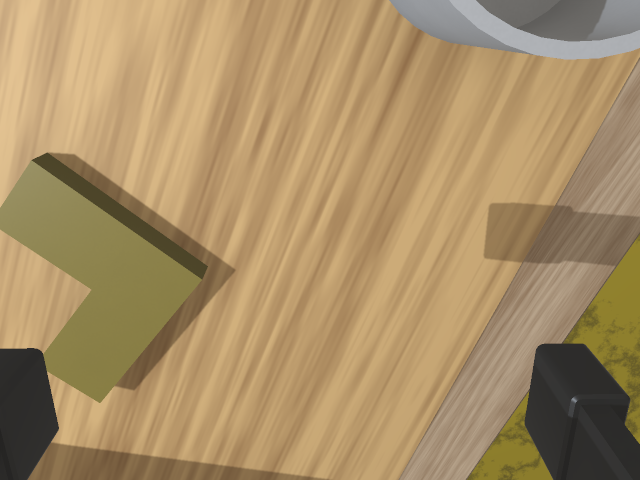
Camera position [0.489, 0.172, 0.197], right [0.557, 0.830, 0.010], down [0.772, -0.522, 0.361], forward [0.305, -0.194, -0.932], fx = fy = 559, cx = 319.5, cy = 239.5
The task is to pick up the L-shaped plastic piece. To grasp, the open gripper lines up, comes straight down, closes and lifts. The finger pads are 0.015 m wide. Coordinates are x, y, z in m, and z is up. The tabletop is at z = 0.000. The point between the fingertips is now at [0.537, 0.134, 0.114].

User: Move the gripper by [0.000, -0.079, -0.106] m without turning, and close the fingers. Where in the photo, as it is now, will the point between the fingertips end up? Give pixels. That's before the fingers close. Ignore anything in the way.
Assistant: [131, 317]

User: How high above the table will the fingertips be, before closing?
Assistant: 0.008 m

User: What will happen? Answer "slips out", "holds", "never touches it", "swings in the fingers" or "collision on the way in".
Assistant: holds

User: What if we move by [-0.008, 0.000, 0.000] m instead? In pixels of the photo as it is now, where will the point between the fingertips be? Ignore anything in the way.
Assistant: [263, 354]

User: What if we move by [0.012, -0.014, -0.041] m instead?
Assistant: [279, 348]
